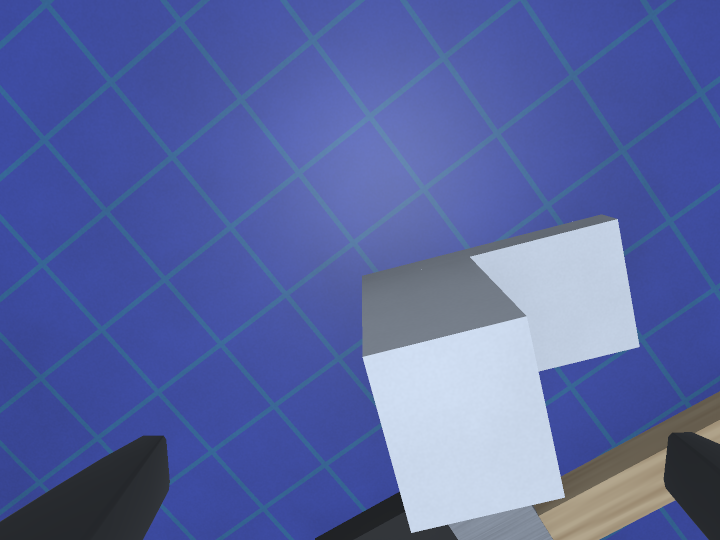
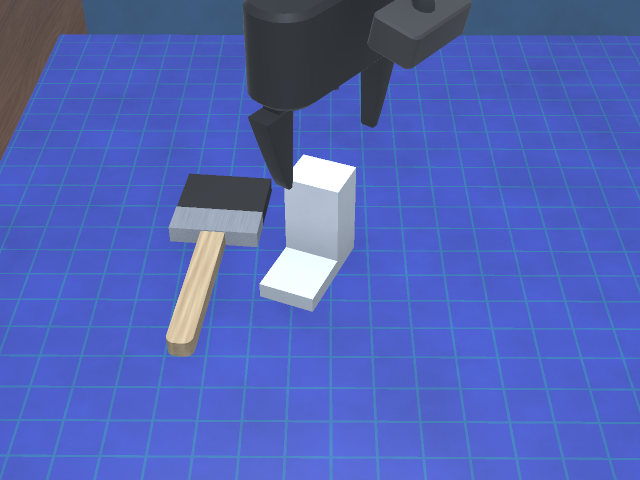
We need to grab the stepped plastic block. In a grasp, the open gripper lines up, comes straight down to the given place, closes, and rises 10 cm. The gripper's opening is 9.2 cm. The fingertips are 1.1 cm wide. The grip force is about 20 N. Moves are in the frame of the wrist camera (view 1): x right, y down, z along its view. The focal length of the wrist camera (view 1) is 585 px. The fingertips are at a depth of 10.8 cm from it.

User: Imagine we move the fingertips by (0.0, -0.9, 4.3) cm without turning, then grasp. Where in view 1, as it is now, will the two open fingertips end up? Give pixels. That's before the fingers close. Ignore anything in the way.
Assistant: (223, 371) and (581, 369)

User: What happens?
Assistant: It's held firmly, and lifts cleanly.
